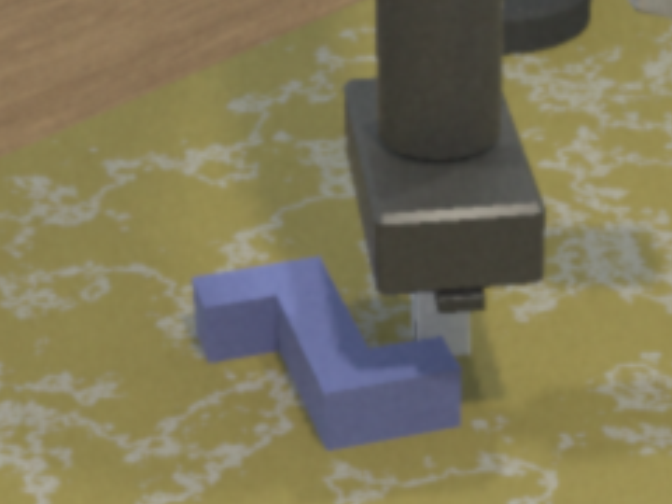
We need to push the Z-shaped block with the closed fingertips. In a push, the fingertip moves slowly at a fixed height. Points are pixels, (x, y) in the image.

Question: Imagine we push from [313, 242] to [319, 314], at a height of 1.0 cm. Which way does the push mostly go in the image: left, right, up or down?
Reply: down

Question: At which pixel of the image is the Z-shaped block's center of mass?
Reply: [323, 349]

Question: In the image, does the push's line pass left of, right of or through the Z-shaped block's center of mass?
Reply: Through it

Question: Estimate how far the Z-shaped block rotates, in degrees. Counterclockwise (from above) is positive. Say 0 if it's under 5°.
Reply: 0
